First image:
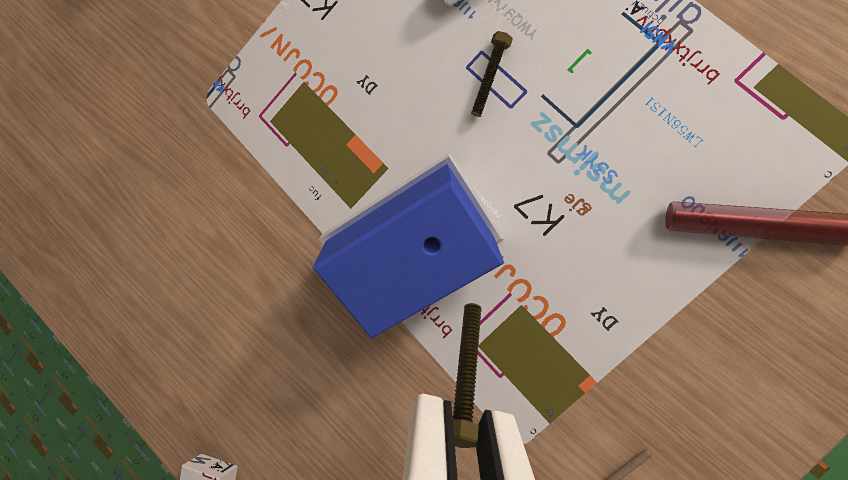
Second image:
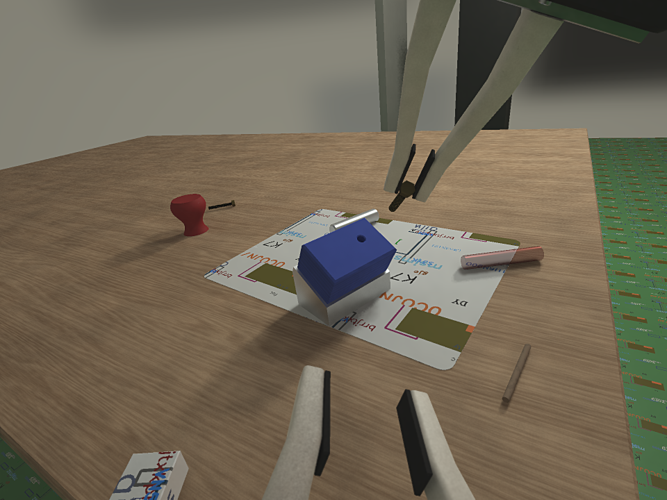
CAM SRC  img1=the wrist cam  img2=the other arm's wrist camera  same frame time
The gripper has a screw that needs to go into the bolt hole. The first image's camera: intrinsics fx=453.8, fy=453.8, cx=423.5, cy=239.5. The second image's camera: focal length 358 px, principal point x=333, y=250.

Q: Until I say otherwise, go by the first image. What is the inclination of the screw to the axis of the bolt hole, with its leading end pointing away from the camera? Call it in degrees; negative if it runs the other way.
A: -28
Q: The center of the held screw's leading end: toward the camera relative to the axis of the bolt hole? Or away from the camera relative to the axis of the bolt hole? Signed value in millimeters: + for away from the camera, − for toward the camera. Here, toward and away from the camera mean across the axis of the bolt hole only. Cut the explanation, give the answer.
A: 6.5
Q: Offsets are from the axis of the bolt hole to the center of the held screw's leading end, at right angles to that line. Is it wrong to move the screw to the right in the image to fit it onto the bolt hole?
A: Yes
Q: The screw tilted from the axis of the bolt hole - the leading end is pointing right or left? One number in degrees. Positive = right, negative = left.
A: 12
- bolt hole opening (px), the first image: x=432, y=246
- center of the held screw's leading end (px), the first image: x=472, y=307
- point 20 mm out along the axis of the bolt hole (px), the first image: x=433, y=267
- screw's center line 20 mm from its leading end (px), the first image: x=467, y=363
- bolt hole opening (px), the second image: x=361, y=238
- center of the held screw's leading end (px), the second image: x=392, y=208
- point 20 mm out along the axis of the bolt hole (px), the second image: x=367, y=222
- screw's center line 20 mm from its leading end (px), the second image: x=398, y=199
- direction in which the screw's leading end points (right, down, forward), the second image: [-0.07, 0.19, 0.98]
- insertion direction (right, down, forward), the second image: [-0.20, 0.64, 0.74]
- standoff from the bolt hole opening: 41.1 mm
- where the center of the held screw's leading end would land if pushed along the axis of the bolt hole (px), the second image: x=376, y=243
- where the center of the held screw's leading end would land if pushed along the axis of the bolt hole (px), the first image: x=462, y=256
